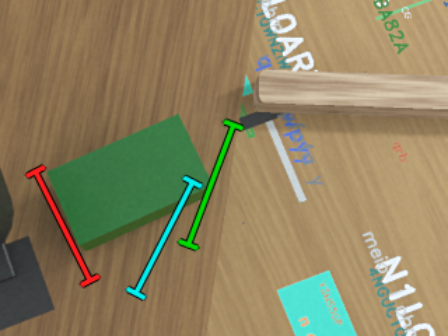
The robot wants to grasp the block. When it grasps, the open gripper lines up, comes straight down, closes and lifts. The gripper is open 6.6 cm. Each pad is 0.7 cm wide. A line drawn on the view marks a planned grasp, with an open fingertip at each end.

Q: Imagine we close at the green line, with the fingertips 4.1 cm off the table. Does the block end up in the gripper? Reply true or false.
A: false
